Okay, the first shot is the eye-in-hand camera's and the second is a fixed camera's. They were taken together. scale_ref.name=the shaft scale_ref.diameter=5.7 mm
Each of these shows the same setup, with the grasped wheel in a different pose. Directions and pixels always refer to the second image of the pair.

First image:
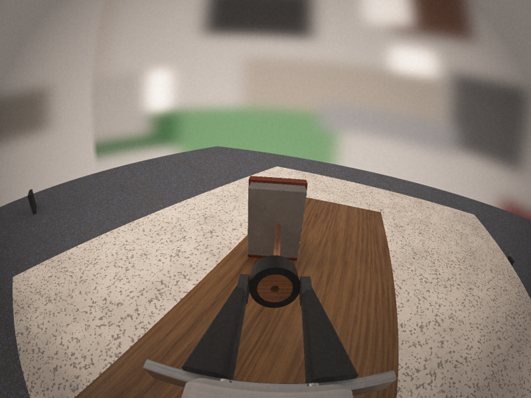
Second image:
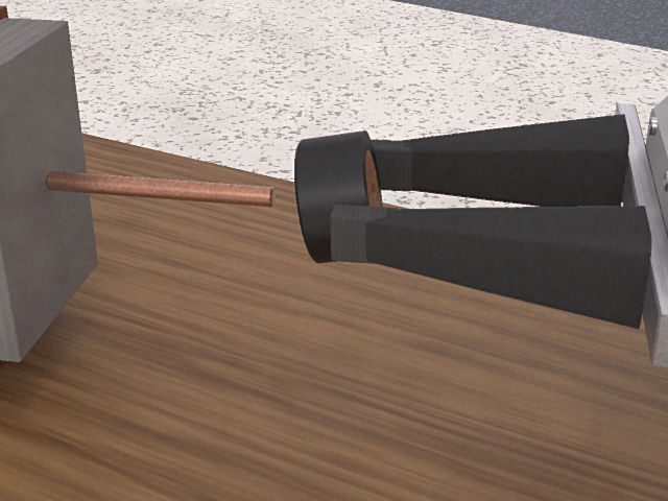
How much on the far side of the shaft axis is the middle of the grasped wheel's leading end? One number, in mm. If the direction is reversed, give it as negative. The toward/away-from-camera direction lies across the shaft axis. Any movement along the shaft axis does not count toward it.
-1.4
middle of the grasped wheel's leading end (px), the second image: (308, 201)
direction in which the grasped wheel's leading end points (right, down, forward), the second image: [-0.98, 0.12, 0.17]

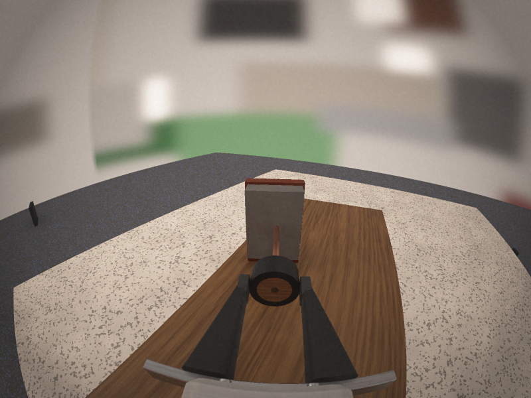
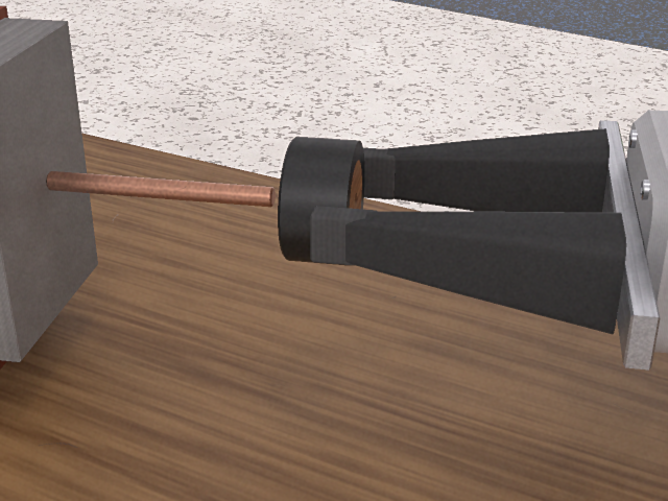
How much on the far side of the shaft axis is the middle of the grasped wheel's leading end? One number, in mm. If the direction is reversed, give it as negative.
0.0
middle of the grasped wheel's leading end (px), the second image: (290, 198)
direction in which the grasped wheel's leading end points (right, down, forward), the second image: [-0.99, -0.08, 0.15]

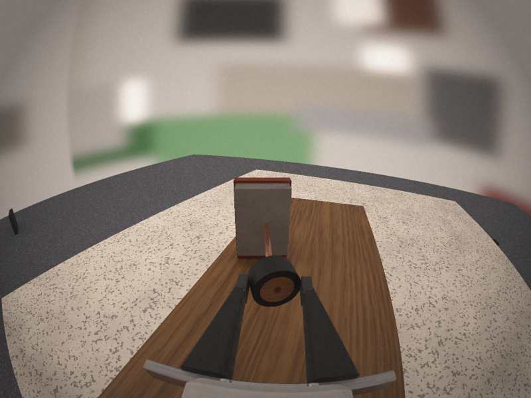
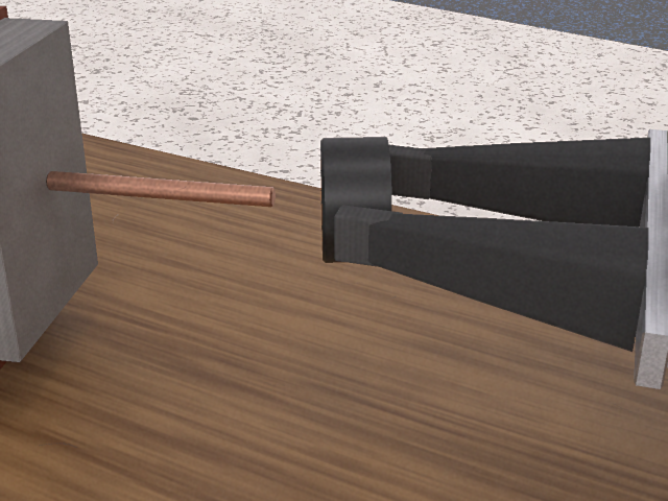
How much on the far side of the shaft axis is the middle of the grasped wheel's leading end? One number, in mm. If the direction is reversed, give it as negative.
-0.1
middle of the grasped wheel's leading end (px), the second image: (321, 200)
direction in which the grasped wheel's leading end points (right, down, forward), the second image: [-1.00, 0.02, -0.02]
